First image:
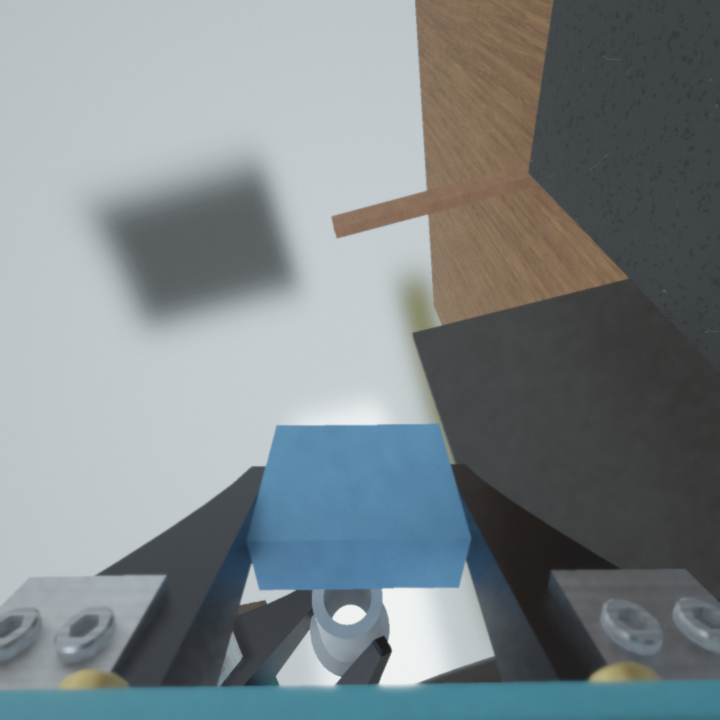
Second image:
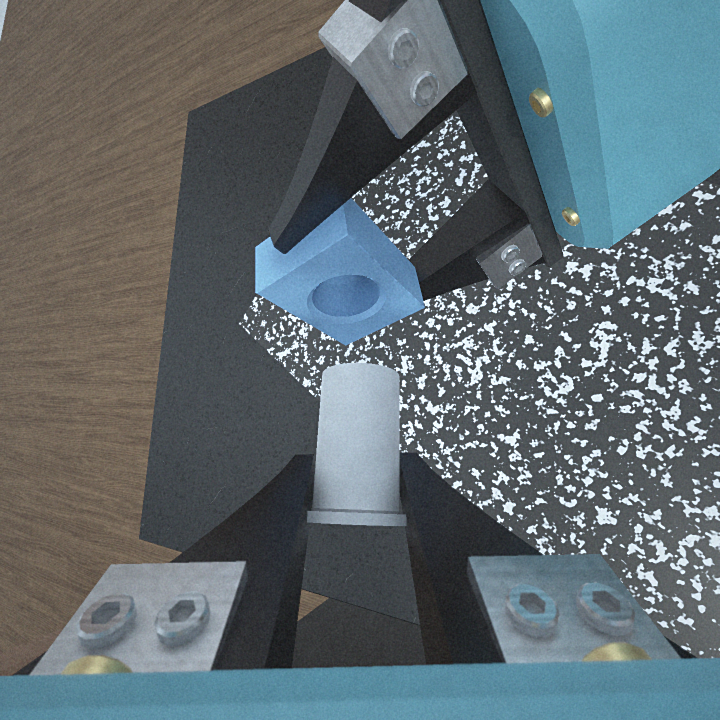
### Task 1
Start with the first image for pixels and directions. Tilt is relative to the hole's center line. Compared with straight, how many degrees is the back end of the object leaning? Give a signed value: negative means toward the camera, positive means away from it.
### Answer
+11°

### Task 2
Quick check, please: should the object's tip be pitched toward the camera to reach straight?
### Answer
No

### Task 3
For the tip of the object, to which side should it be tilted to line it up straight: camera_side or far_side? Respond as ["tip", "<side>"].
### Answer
["tip", "far_side"]

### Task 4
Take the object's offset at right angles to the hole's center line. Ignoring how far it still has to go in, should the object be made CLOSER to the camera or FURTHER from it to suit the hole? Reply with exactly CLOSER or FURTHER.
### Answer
FURTHER

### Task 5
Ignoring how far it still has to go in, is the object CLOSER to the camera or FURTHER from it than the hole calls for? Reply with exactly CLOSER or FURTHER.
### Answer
CLOSER

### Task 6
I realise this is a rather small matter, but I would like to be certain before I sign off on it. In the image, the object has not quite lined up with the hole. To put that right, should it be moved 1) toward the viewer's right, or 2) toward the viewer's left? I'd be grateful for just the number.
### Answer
1

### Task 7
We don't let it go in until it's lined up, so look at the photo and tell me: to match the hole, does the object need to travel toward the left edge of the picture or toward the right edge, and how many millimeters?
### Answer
Toward the right edge, 3 mm

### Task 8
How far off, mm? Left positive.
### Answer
3 mm
